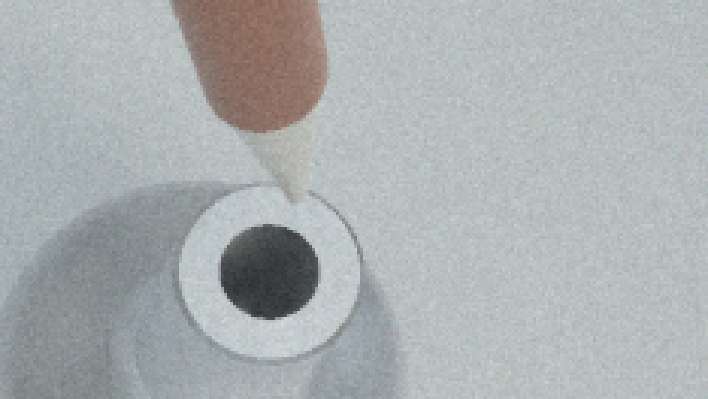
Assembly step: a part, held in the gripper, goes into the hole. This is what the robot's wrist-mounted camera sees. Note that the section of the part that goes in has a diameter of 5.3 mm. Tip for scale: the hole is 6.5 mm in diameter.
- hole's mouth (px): [269, 271]
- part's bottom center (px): [297, 195]
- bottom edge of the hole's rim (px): [271, 319]
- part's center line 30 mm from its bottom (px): [252, 28]
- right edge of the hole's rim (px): [319, 270]
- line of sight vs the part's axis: 15 degrees
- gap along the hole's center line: 19 mm
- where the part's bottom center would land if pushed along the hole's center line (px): [244, 278]
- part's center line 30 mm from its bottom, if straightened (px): [420, 3]
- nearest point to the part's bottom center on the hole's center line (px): [325, 188]
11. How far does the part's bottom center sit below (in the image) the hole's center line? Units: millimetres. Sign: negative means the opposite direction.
0
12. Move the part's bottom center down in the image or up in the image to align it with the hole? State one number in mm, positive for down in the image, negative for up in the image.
0
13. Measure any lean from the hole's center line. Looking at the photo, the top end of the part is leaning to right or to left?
left
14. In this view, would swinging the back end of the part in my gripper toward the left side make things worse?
Yes
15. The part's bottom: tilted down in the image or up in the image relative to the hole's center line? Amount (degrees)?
up, 1 degree
